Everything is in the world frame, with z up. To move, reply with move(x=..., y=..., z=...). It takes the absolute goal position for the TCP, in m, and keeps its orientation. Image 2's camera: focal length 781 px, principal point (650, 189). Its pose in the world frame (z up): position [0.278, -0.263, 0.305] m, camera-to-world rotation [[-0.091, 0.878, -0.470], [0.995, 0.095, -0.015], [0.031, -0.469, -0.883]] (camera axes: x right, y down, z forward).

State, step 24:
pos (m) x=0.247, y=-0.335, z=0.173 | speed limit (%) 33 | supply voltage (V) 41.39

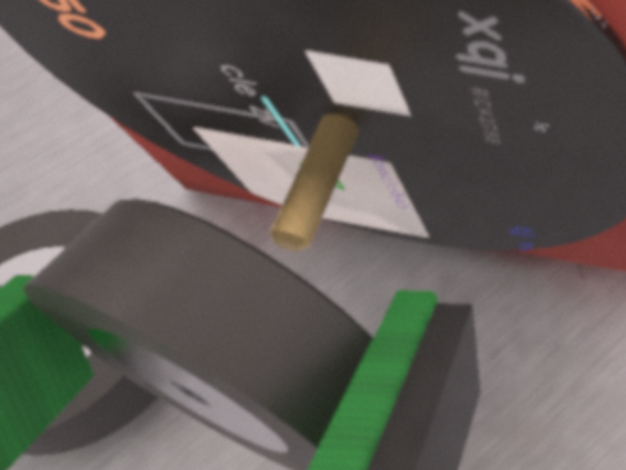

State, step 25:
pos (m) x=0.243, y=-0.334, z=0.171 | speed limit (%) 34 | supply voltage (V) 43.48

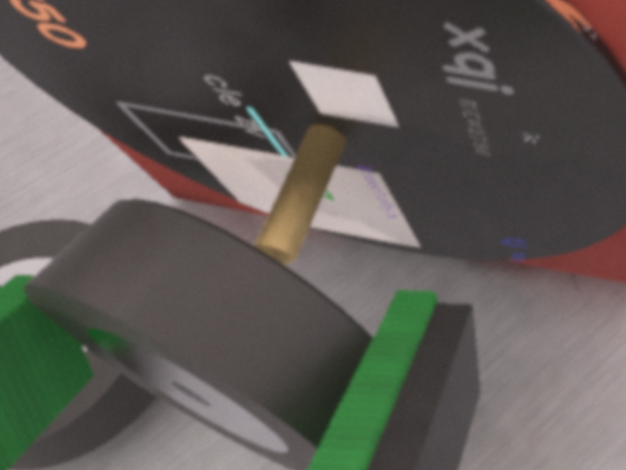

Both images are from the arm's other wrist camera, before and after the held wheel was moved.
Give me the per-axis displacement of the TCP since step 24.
x=-0.004, y=0.001, z=-0.002

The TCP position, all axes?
x=0.243, y=-0.334, z=0.171
